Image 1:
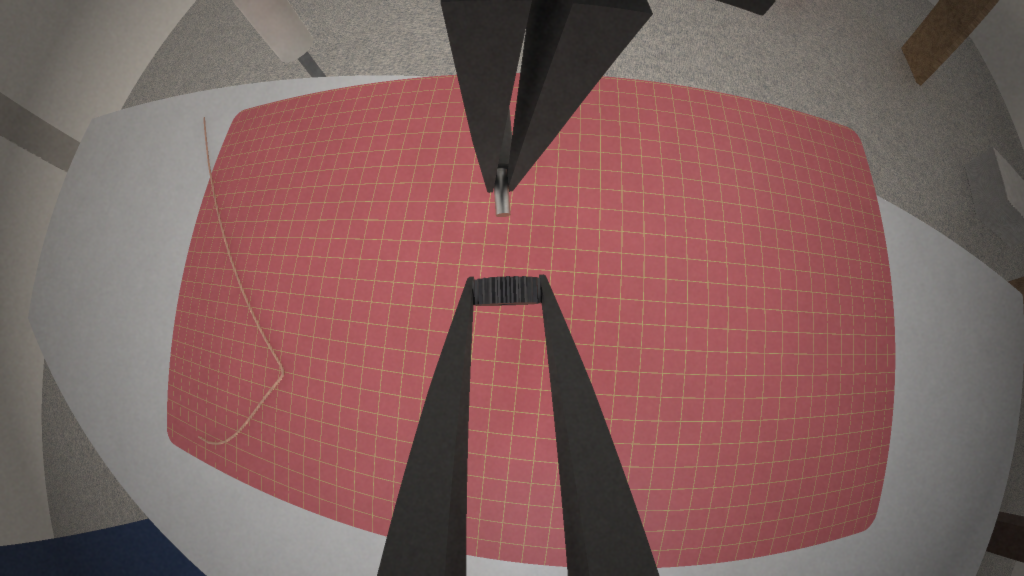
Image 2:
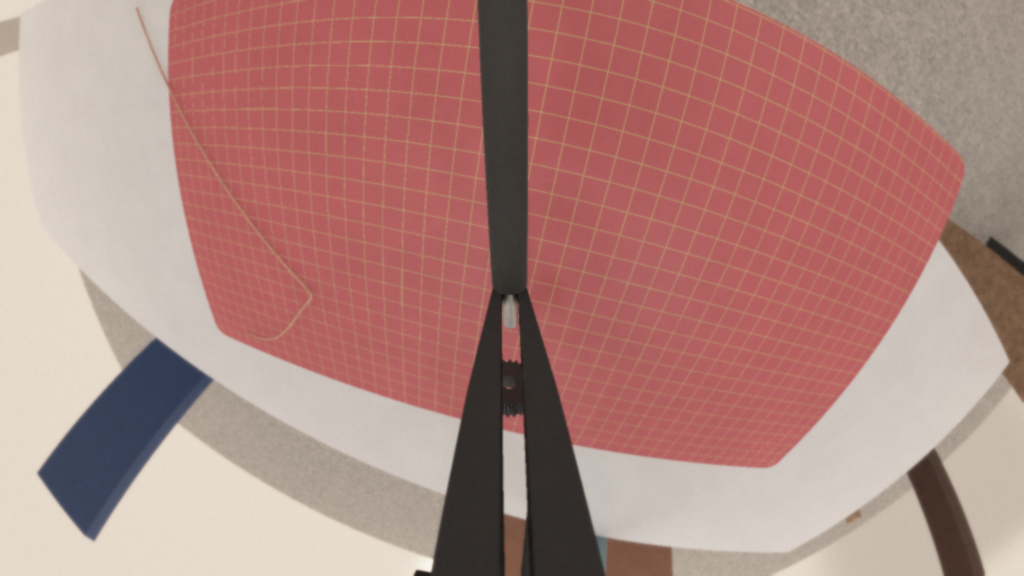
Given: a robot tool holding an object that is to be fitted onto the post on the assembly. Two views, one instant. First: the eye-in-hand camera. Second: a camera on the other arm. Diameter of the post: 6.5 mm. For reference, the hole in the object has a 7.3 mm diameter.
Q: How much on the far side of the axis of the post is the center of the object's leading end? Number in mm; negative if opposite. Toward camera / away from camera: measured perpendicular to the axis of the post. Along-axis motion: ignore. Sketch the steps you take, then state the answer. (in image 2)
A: Image 2: leading end at [509, 382], post at [510, 322]
Image 1: leading end at [506, 280], post at [503, 215]
Let g be the gap along the axis, d the offset away from image 2's camera, and s the offset to the right in image 2
s ≈ -1.5 mm
In image 2 it looks 27.3 mm out along the axis: 0.71 g - 0.71 d = 27.3
In image 1 it looks 25.4 mm out along the axis: 0.96 g + 0.27 d + 0.03 s = 25.4
Solving: g = 29.1 mm, d = -9.3 mm
So: -9.3
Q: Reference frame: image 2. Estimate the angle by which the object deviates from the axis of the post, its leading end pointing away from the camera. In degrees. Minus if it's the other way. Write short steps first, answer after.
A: Leading end at [509, 382]
10 mm back along its center line: [508, 394]
If it were straight, that would be at [509, 394]
The difference has a component of 0.0 px away from the camera
At about 1.71 px/mm, that's 0.0 / 1.71 = 0.0 mm
Its tail end leans asin(0.0 / 10) = 0° that way
So: 0
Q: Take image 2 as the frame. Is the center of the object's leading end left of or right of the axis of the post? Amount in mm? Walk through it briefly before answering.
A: Leading end at [509, 382], post at [510, 322]
Gap along the axis ≈ 29.1 mm
Pushed straight on, it lands at [507, 339]
Its miss has a component of 3.6 px left
Scale that way ≈ 2.44 px/mm
Offset = 3.6 / 2.44 = 1.5 mm
So: Left, 1.5 mm
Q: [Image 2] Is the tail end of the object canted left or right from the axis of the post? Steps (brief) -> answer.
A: Leading end at [509, 382]
10 mm back along its center line: [508, 394]
If it were straight, that would be at [509, 394]
The difference has a component of 0.9 px left
At about 2.09 px/mm, that's 0.9 / 2.09 = 0.4 mm
Its tail end leans asin(0.4 / 10) = 2° that way, so its leading end points right
So: Left
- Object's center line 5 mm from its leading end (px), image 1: [507, 292]
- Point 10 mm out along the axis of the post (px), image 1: [505, 237]
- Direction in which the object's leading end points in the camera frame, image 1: [-0.03, -1.00, 0.08]
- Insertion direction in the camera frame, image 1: [-0.08, -0.99, 0.08]
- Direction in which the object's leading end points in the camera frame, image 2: [0.03, -0.77, -0.64]
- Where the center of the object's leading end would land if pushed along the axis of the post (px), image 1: [501, 208]
